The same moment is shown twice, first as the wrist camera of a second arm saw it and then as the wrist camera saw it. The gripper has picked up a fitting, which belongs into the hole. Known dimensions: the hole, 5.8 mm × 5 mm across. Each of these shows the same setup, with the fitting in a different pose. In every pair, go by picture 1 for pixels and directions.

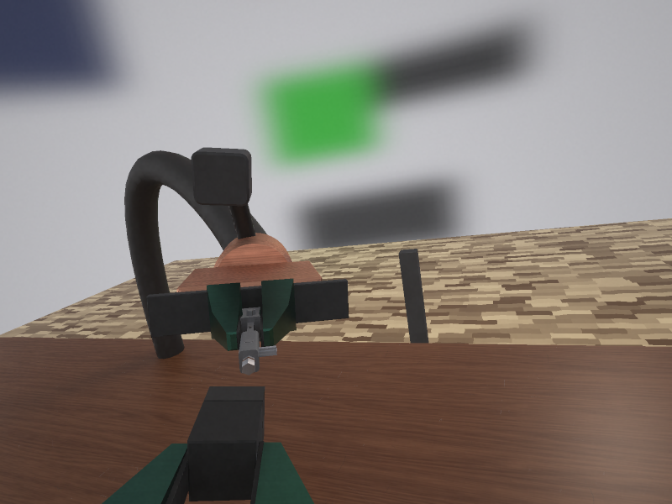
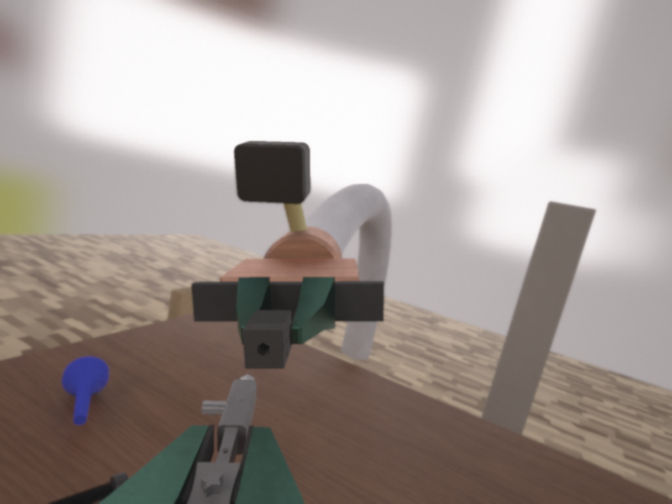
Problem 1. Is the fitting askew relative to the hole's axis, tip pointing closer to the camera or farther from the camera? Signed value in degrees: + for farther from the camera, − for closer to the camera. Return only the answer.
-5

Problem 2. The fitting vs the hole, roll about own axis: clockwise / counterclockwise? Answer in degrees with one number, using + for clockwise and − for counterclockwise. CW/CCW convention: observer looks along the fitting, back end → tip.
5

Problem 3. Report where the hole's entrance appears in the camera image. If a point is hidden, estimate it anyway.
(237, 410)

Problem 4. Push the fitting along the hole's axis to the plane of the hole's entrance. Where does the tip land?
(238, 410)

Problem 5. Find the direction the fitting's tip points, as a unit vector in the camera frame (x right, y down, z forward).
[0.18, 0.15, -0.97]

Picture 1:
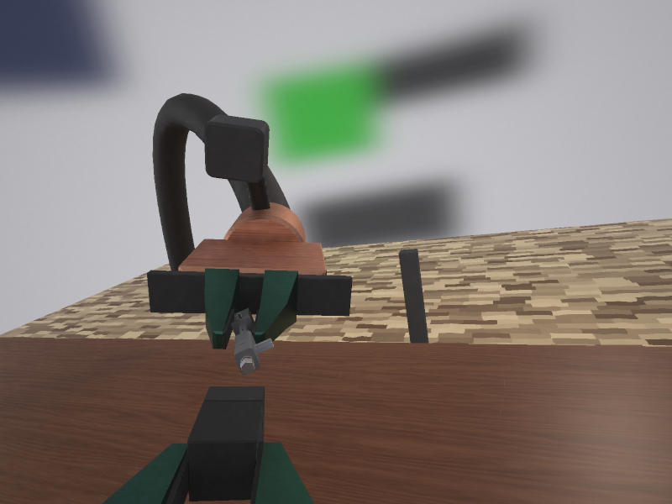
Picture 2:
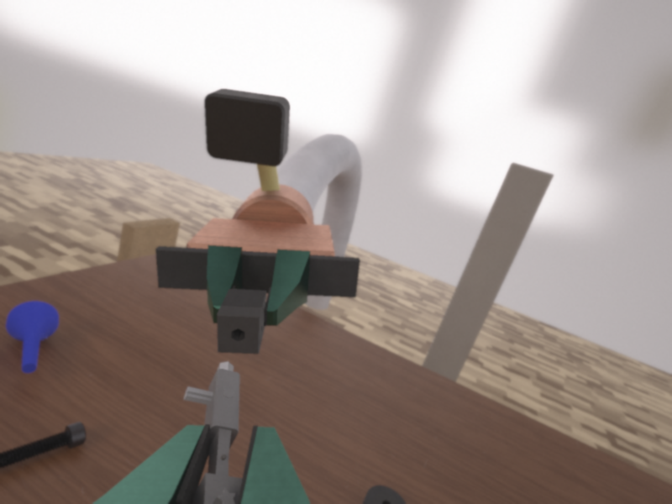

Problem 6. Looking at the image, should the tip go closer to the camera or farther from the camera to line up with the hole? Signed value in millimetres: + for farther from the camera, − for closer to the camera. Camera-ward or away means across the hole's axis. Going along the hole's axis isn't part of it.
1.5

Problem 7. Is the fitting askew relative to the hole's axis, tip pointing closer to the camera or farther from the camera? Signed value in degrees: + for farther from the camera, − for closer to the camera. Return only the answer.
-8

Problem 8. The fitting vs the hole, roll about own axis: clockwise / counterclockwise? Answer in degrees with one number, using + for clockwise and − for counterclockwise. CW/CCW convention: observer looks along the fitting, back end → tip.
22

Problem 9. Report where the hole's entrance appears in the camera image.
(237, 410)

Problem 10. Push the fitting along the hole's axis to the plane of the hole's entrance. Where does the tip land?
(238, 406)

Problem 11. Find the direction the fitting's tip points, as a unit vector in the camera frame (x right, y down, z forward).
[0.24, 0.12, -0.96]

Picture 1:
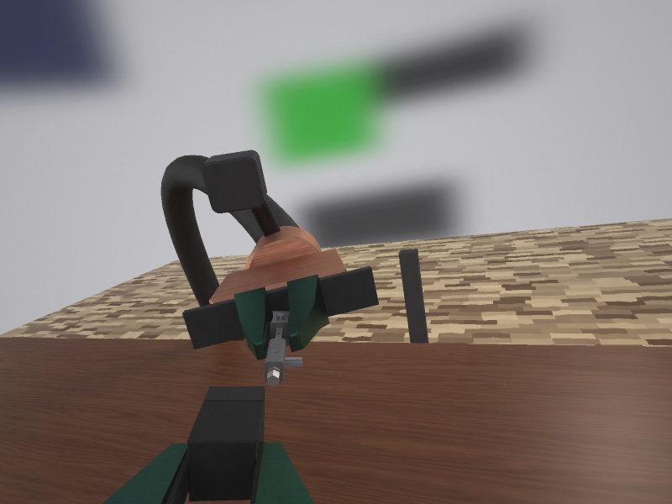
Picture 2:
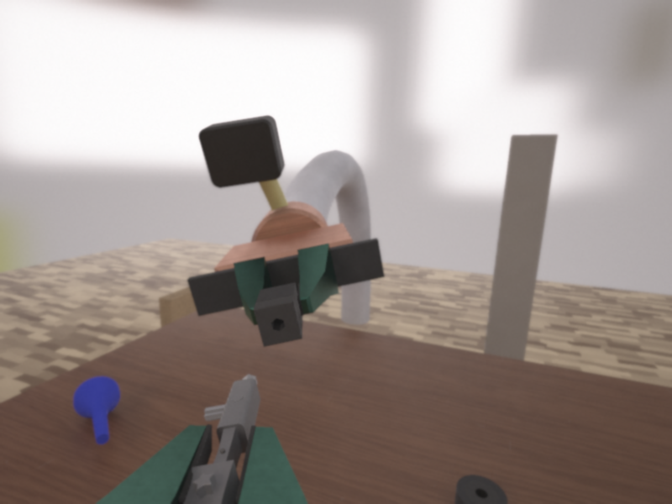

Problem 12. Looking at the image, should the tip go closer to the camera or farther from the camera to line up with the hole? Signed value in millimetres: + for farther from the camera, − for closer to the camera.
-4.6

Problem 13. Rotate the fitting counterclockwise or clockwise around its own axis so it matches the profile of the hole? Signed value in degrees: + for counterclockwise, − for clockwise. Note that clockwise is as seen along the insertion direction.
2

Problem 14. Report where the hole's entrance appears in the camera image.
(237, 410)

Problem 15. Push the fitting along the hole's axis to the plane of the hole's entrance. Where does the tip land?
(267, 428)

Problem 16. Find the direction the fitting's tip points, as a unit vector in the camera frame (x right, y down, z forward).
[0.07, 0.21, -0.97]
